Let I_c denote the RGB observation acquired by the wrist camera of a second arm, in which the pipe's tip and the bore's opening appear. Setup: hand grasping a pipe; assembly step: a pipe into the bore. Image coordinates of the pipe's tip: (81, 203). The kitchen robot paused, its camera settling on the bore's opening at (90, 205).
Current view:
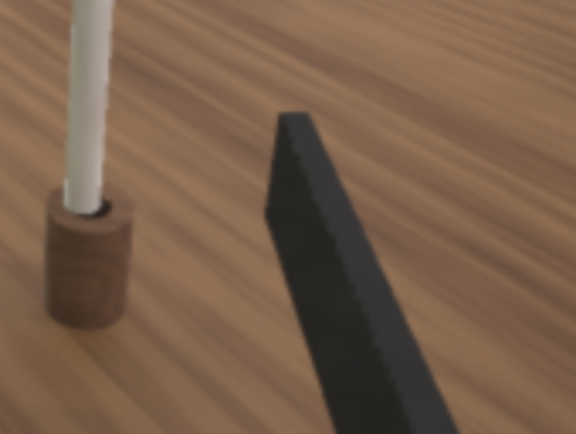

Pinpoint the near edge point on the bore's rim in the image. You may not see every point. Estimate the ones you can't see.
(89, 218)
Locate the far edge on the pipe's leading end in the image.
(82, 193)
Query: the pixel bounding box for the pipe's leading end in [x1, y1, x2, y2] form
[64, 193, 99, 214]
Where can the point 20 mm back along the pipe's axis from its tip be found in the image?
(86, 120)
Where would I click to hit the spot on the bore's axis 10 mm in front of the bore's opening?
(93, 164)
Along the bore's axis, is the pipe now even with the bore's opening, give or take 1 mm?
Yes
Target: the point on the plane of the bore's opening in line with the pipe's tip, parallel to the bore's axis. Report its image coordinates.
(81, 204)
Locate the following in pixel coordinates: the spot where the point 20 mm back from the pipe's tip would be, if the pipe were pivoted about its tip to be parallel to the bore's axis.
(86, 119)
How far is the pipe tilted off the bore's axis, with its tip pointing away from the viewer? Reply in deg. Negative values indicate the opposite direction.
1.0
